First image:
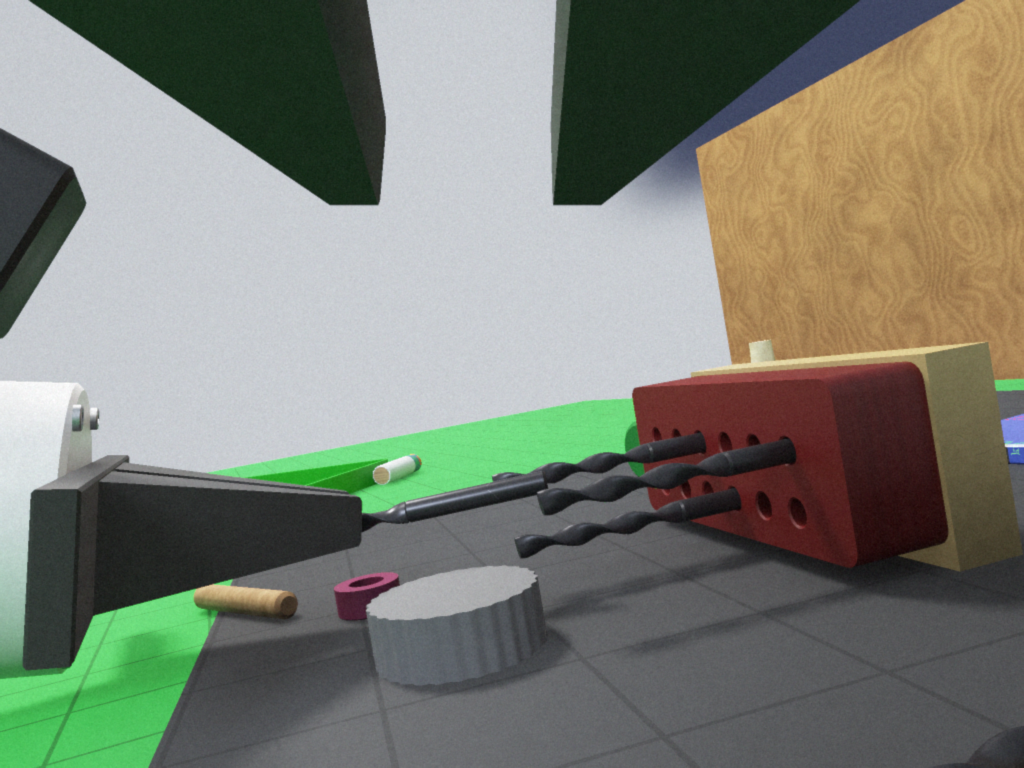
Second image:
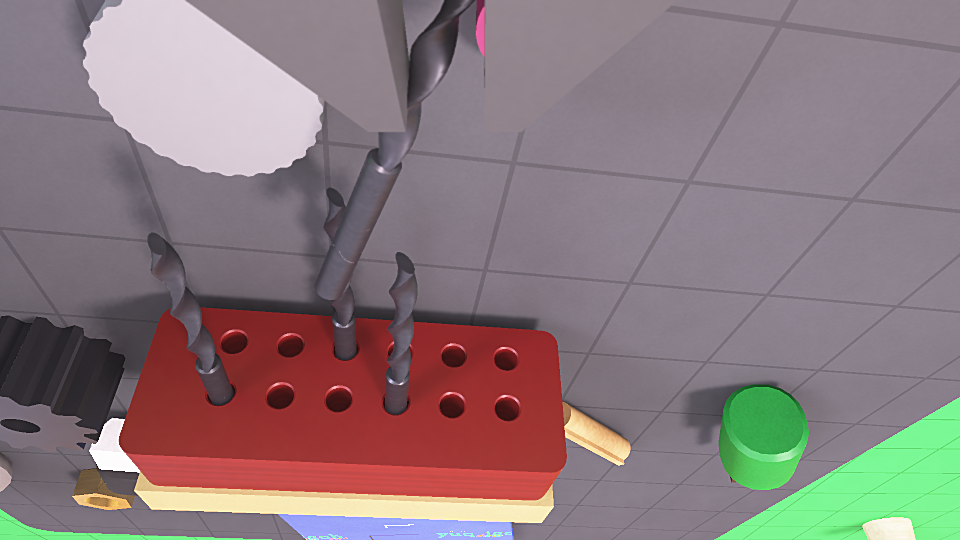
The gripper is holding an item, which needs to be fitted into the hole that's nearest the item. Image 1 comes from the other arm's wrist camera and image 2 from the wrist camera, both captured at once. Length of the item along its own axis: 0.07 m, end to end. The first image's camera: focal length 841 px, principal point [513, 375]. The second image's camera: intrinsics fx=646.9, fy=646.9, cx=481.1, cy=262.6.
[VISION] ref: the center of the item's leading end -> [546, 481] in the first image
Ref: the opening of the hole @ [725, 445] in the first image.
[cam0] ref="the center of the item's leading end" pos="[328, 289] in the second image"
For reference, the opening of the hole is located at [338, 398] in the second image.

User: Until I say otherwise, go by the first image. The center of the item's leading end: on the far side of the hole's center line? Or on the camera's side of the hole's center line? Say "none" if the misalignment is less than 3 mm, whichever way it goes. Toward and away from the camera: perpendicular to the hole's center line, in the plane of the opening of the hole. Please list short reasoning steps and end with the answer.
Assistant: The first image: leading end at [546, 481], hole at [725, 445]
The second image: leading end at [328, 289], hole at [338, 398]
Let g be the gap along the axis, d the offset away from the first image's camera, and s the offset downward in the first image
s ≈ -0.2 mm
In the first image it looks 38.6 mm out along the axis: 0.89 g + 0.46 d = 38.6
In the second image it looks 0.2 mm across the axis (right is positive): 1.0 d + 0.07 s = 0.2
Solving: g = 43.3 mm, d = 0.2 mm
Answer: none

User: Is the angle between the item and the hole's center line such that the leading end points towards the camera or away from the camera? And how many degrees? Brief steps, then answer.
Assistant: If it were straight, the item would be seen about 75° from end-on
It's seen about 92° from end-on
Its rear end leans 92 - 75 = 17° away from the camera, so its leading end points towards the camera
Answer: Towards, 17 deg

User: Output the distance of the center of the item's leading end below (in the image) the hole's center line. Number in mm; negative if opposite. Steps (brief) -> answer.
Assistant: Leading end at [546, 481], hole at [725, 445]
Gap along the axis ≈ 43.4 mm
Pushed straight in, it lands at [724, 444]
Its miss has a component of 0.7 px up in the image
Scale that way ≈ 4.38 px/mm
Offset = 0.7 / 4.38 = 0.2 mm
Answer: -0.2
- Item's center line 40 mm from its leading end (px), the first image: [368, 520]
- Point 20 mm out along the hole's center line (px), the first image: [645, 461]
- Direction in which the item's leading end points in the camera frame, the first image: [0.98, -0.22, -0.04]
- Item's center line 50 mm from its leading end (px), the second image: [436, 44]
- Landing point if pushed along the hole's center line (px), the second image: [339, 399]
